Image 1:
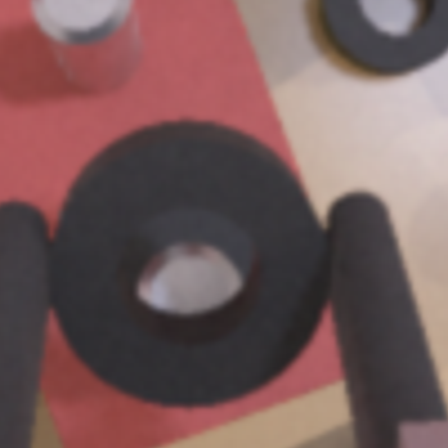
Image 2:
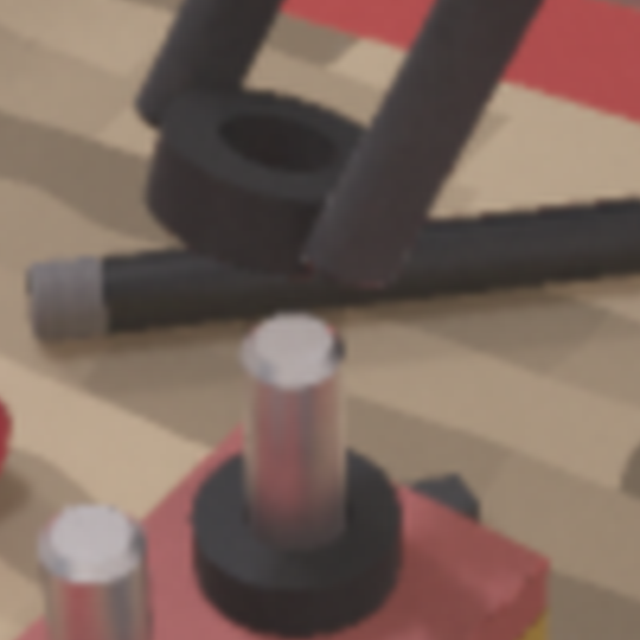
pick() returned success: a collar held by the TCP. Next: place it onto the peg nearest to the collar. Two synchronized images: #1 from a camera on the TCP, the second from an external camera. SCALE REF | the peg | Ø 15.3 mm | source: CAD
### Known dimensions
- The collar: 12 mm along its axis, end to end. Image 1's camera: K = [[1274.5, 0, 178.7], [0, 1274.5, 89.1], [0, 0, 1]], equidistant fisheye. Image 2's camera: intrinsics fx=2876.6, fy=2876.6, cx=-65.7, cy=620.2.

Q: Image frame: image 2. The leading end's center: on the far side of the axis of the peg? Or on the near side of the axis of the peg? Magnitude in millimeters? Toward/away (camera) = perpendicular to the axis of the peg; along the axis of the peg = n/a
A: near side, 3.5 mm
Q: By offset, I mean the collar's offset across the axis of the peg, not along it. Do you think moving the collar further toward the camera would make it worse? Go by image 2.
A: Yes
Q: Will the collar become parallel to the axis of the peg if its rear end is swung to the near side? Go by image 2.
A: yes
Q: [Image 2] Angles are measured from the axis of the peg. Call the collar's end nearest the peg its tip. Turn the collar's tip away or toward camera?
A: away
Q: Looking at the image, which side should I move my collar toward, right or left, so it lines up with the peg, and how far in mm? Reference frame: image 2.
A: Right, 4.5 mm
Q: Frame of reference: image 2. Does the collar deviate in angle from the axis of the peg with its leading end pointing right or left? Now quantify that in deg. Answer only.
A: left, 15°
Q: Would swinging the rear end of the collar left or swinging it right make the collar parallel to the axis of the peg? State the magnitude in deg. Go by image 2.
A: left, 15°
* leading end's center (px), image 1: (186, 249)
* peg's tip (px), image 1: (190, 295)
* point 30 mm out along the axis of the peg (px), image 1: (190, 294)
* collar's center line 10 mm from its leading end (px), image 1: (189, 273)
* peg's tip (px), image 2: (292, 341)
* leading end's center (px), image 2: (258, 217)
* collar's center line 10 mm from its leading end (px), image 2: (275, 153)
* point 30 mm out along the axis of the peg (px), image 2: (290, 181)
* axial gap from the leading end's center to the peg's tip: 26.6 mm
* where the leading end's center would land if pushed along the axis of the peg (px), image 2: (262, 358)
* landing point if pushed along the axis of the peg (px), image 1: (186, 256)
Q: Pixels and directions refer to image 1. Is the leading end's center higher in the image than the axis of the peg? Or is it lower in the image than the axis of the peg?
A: higher
